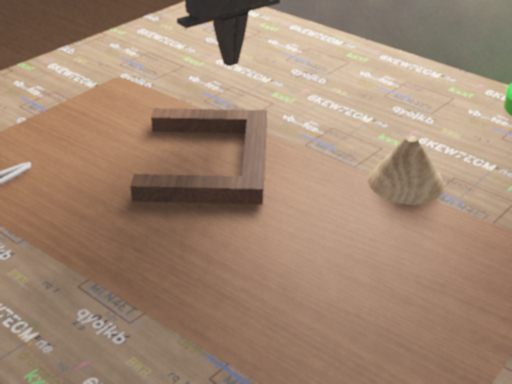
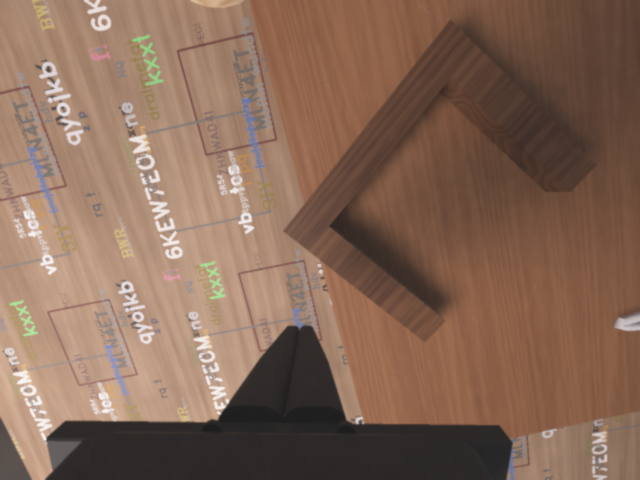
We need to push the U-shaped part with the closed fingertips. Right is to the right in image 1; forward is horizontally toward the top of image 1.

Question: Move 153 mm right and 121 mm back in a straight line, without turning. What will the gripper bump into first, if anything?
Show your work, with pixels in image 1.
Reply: Path of the gripper's tip: [230, 64] to [384, 118]
Height above the table: 58 mm to 58 mm
Nothing is in the way.
Answer: Nothing
